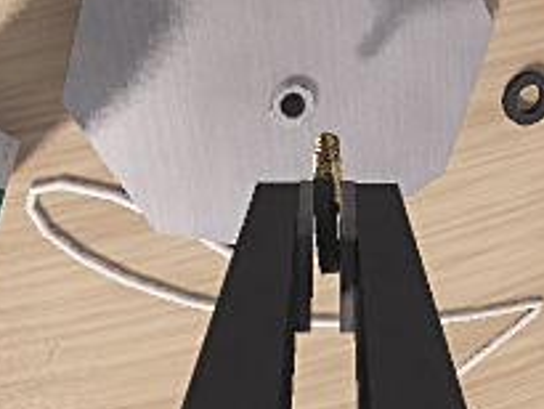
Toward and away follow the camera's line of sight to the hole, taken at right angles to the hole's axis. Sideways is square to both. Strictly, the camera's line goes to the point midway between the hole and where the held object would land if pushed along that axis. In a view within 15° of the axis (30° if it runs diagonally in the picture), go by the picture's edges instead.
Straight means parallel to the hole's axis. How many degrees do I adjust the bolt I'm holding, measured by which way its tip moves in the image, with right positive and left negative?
-13.1°
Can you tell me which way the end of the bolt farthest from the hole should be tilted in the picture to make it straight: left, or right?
Right
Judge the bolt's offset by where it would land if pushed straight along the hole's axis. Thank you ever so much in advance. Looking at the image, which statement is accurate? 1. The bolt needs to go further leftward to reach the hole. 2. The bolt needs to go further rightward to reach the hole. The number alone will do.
1
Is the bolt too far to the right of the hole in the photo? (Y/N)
Y
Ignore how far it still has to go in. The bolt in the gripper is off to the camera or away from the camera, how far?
Away from the camera, 2 mm.
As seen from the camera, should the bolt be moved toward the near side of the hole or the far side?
near
